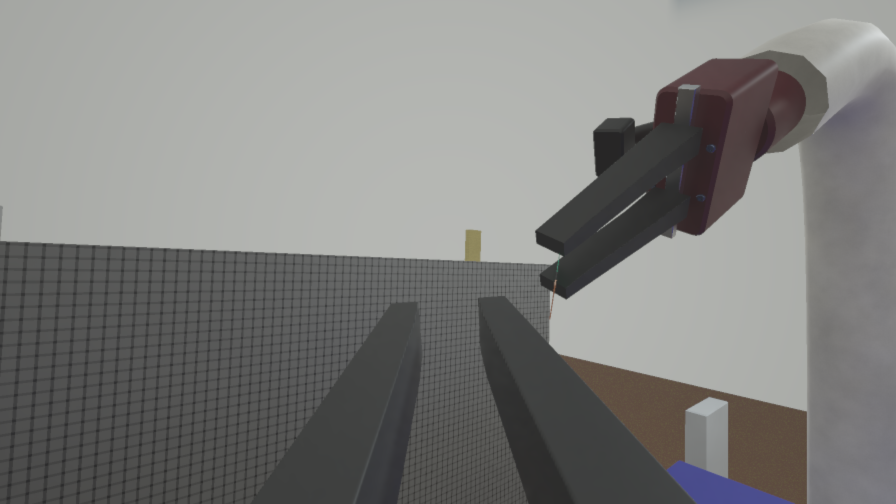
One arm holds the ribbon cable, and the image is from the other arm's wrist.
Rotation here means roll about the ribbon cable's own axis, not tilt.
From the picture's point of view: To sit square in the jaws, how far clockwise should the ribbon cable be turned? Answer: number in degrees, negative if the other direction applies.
-9
